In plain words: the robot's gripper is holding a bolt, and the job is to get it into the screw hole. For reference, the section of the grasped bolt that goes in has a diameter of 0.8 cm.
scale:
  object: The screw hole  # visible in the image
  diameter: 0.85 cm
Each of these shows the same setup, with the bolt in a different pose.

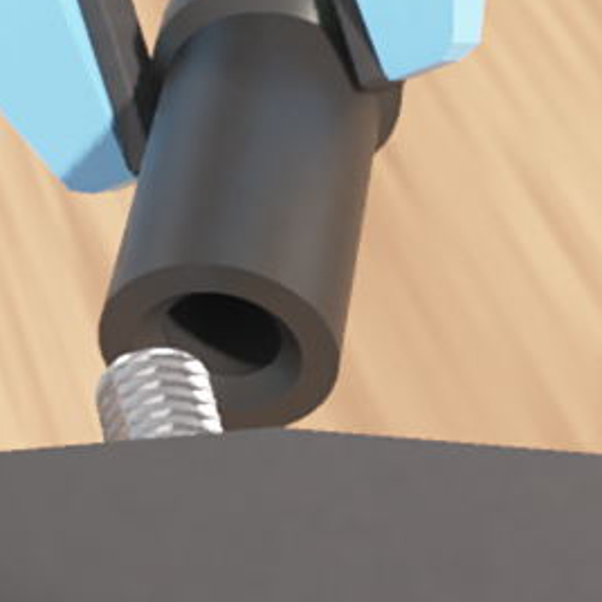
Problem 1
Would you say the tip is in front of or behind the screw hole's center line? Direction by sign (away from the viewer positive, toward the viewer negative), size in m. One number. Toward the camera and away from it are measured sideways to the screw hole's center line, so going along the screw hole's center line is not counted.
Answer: -0.0006
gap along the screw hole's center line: 0.0048 m

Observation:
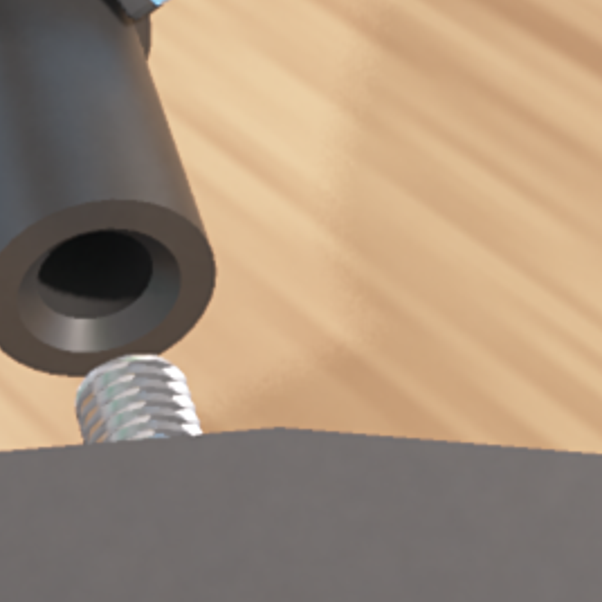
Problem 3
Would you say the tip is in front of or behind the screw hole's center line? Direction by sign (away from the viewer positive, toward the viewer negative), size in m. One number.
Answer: 0.0000
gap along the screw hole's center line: 0.0101 m

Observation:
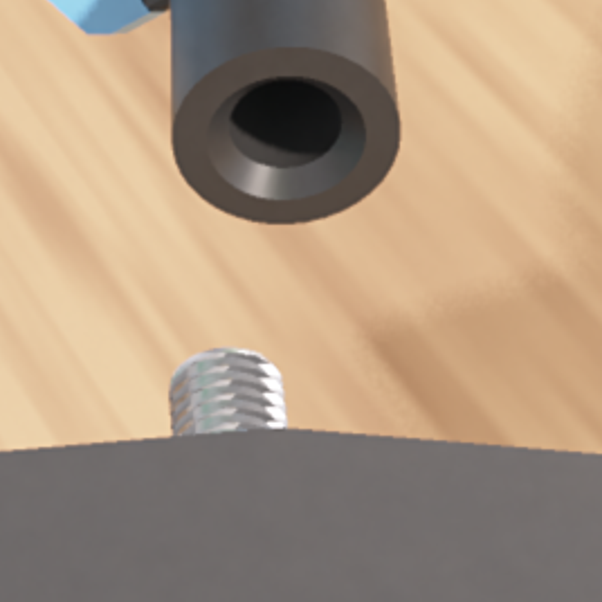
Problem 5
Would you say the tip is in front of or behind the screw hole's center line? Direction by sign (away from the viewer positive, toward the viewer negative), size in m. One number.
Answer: 0.0026
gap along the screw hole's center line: 0.0218 m

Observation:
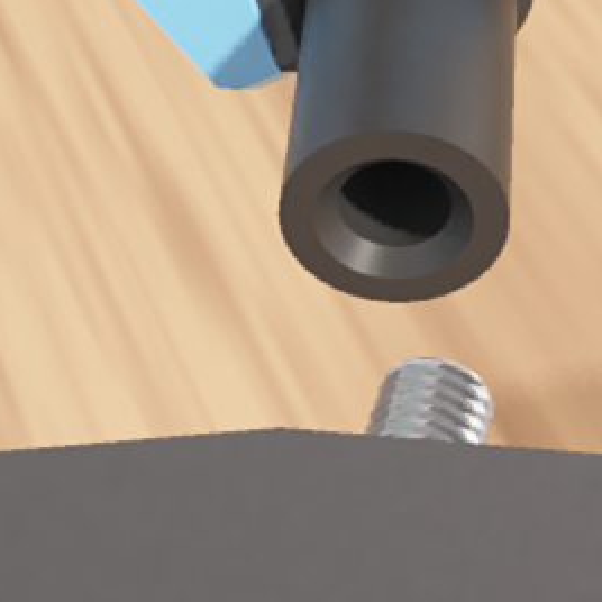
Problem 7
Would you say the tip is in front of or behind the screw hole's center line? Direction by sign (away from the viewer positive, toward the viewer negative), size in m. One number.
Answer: -0.0002
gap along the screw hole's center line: 0.0173 m
